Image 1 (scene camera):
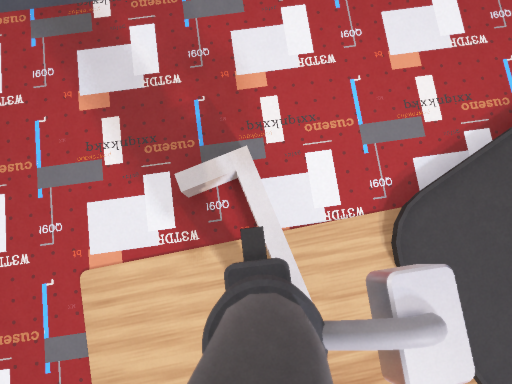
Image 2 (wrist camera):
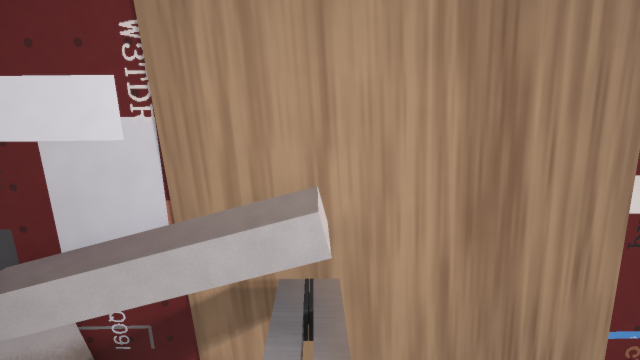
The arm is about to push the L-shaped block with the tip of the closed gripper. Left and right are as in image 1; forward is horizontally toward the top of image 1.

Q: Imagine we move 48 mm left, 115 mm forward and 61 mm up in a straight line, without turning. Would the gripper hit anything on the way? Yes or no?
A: No
